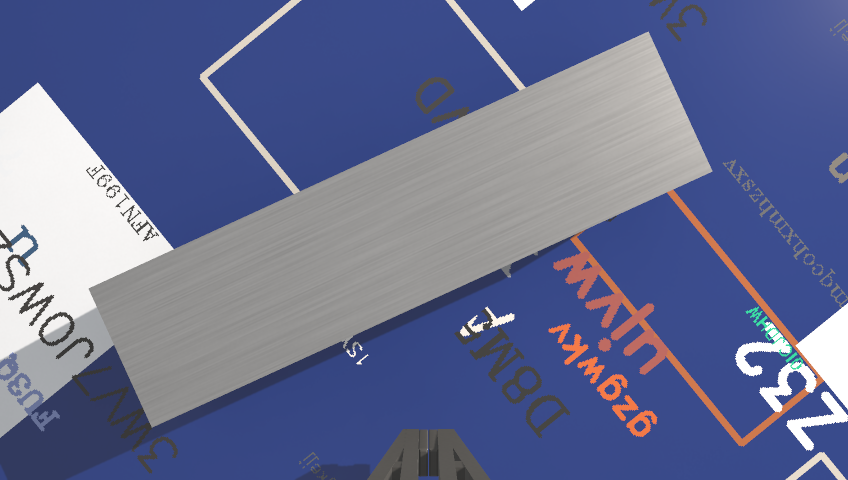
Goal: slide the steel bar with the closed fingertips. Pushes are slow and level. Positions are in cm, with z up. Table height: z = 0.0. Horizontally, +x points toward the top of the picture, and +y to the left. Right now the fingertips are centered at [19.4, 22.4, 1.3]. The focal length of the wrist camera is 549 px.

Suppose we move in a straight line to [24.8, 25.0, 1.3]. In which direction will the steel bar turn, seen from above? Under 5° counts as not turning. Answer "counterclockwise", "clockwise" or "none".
clockwise
